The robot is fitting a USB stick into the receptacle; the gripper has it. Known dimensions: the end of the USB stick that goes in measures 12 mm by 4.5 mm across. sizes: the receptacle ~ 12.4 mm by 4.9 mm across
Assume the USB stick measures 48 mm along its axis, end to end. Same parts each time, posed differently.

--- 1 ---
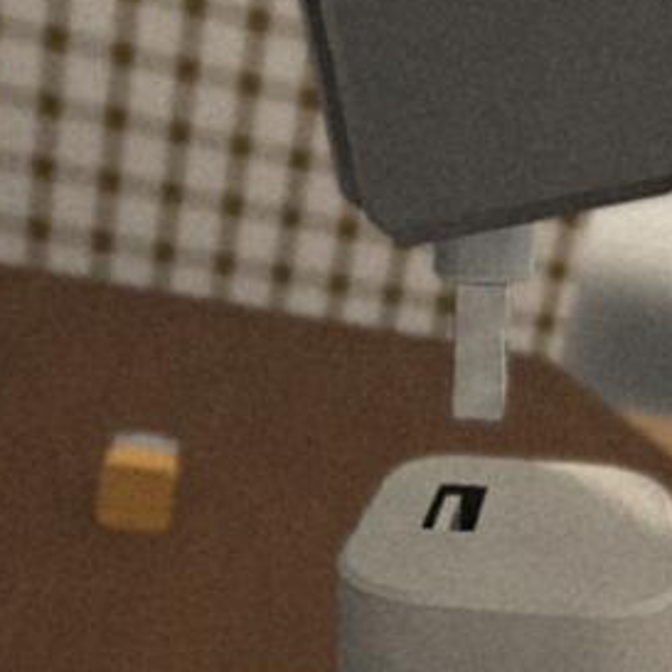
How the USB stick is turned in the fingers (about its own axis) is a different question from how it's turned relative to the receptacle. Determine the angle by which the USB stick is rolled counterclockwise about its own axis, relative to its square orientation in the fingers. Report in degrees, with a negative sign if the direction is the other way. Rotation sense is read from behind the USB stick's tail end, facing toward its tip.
-15.5
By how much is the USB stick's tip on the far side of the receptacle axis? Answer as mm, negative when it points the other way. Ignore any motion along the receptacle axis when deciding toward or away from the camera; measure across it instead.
1
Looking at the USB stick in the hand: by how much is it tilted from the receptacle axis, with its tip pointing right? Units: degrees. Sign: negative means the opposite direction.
0.0
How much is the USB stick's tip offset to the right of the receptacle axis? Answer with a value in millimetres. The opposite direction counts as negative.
2
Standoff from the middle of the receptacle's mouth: 10 mm

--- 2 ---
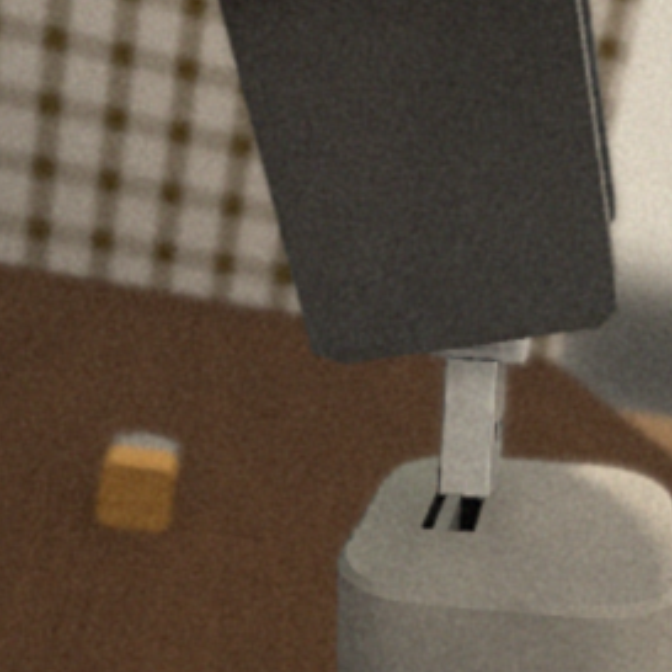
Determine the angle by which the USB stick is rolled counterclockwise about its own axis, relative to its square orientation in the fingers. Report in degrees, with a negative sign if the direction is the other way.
0.0
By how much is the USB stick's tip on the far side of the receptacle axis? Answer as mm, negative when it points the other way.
-2
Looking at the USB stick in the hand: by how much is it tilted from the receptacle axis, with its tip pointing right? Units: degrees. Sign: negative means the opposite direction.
-1.7
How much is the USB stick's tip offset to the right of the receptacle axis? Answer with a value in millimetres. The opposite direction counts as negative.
1
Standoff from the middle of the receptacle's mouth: 2 mm

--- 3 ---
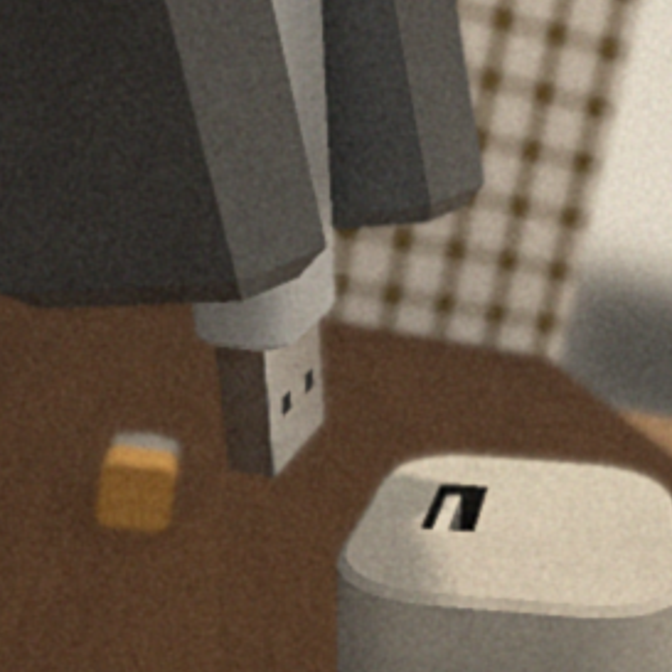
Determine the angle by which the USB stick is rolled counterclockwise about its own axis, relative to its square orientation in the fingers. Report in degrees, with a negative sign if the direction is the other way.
15.1
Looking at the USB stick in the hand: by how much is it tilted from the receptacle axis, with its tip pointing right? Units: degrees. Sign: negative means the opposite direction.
1.9
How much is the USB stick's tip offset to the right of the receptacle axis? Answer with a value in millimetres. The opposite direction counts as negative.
-16
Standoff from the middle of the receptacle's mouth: 6 mm

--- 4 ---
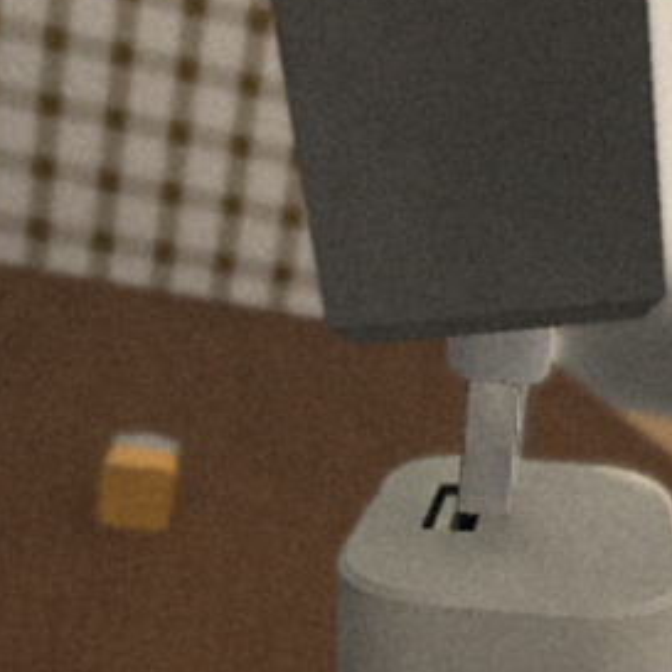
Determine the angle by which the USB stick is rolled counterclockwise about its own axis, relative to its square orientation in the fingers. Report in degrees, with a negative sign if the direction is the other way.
0.0
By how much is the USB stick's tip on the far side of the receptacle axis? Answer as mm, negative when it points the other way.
-3
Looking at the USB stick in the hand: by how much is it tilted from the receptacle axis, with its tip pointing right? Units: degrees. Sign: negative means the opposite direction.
-2.9
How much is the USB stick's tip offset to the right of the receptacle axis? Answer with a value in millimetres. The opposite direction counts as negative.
3
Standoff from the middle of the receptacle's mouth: 3 mm

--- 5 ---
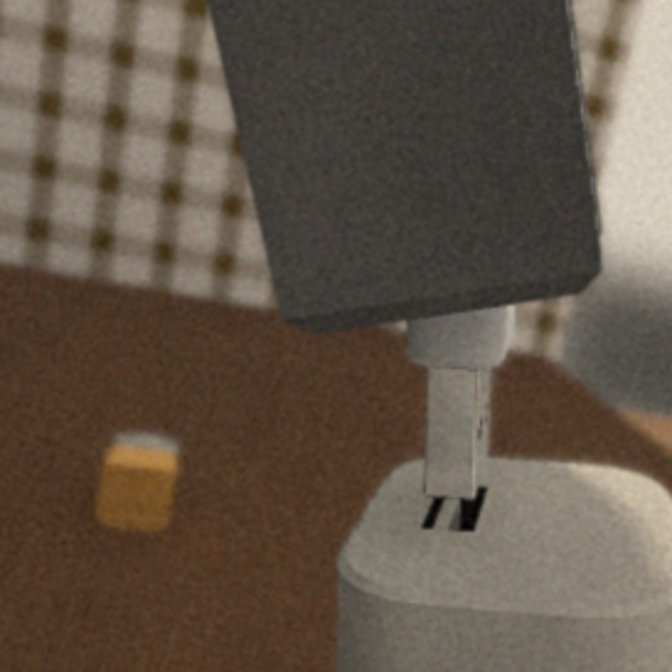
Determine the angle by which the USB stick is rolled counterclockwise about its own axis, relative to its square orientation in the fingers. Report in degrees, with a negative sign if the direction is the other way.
0.0
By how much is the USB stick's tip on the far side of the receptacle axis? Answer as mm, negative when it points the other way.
0
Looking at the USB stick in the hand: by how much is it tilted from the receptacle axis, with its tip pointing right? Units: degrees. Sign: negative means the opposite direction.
0.0
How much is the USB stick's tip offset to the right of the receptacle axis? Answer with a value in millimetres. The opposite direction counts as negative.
0
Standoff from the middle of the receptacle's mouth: 3 mm

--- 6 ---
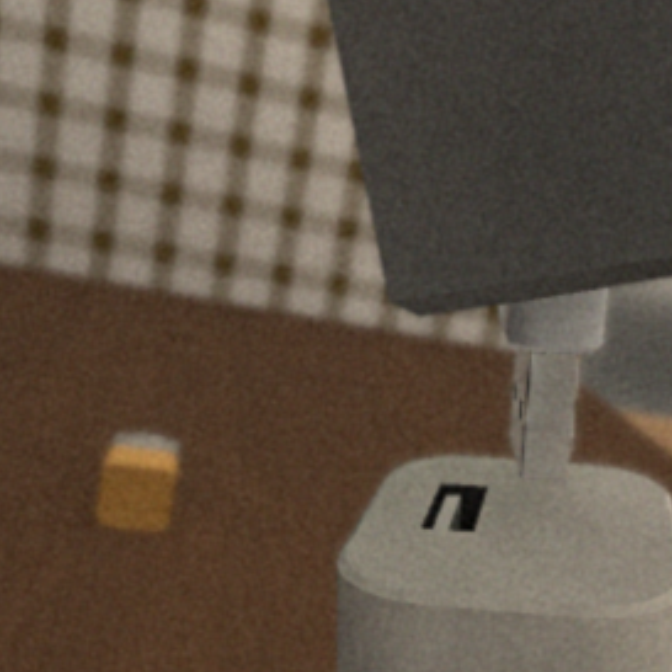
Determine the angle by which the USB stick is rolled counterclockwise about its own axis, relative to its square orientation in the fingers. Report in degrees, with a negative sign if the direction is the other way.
9.6
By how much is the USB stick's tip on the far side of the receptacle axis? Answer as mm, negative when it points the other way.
2
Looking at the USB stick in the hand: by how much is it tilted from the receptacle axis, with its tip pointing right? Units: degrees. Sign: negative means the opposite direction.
-1.2
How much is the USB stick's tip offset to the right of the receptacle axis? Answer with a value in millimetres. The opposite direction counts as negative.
7
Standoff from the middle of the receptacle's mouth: 4 mm

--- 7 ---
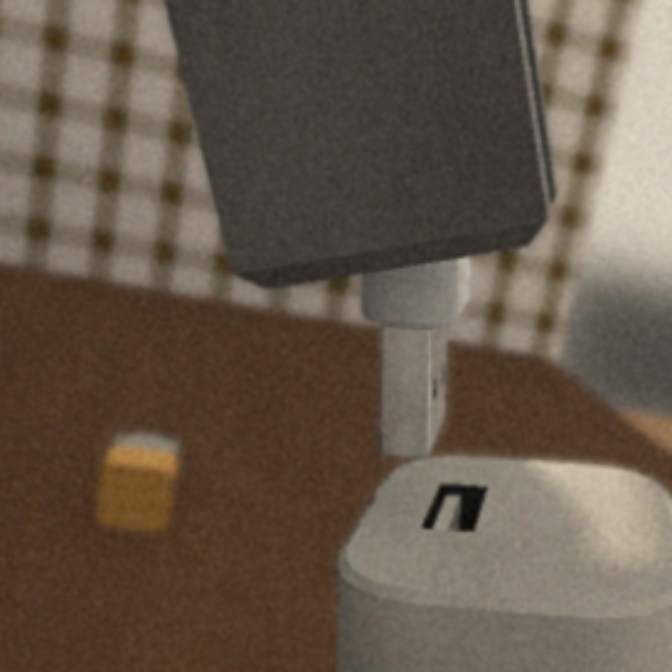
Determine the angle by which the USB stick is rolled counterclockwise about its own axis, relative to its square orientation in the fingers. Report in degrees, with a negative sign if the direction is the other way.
0.0
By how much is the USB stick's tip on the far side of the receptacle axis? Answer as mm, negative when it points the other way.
3
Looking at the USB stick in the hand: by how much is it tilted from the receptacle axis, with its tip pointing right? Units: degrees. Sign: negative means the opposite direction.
-0.5
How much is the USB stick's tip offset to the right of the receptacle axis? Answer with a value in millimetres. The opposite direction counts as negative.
-4
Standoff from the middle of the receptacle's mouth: 6 mm

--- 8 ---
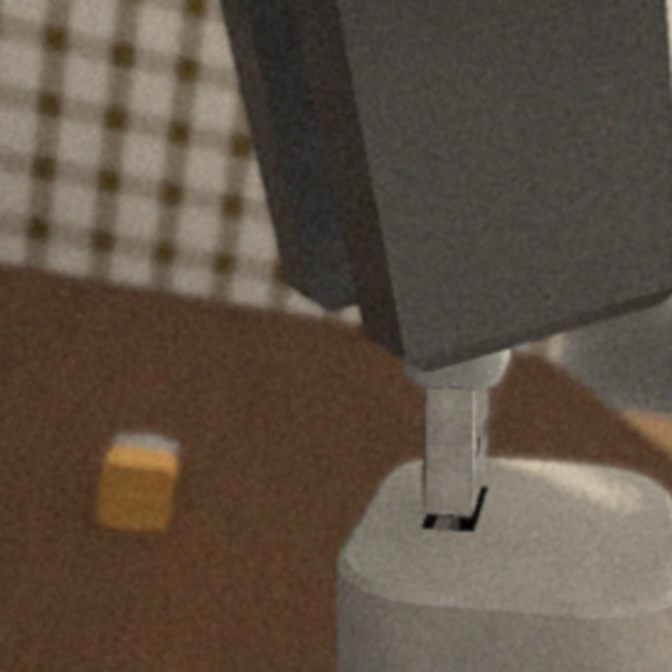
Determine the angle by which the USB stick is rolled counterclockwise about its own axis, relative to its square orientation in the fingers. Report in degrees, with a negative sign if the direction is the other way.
-30.6
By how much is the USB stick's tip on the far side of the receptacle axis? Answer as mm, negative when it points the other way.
0
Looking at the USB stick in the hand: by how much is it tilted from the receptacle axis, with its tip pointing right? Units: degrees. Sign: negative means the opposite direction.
0.0
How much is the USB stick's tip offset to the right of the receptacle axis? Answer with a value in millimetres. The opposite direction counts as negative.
0
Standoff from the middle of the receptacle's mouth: 1 mm
